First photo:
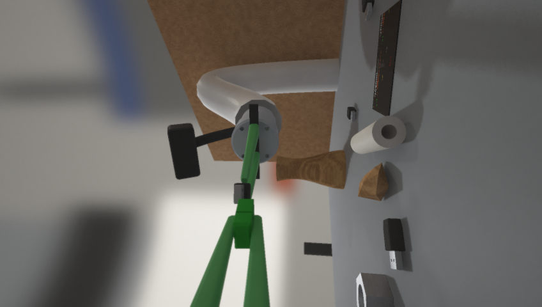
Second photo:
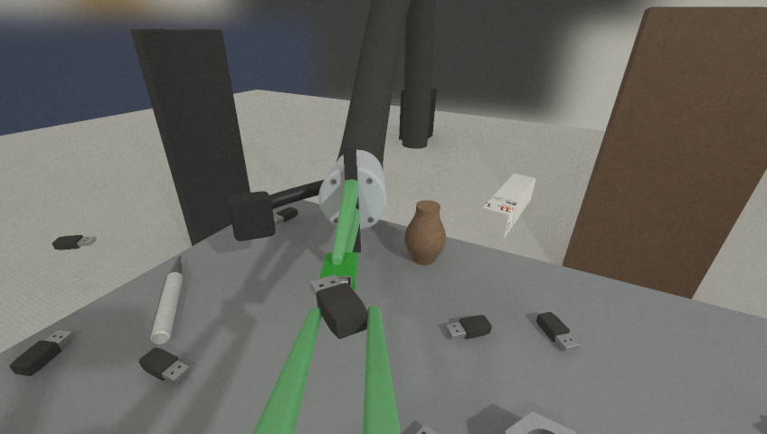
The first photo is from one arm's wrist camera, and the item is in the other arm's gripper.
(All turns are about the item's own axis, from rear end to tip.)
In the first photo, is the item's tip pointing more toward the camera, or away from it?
Toward

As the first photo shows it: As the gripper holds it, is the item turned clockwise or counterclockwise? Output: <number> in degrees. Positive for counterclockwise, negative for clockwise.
1

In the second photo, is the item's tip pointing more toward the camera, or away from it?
Away
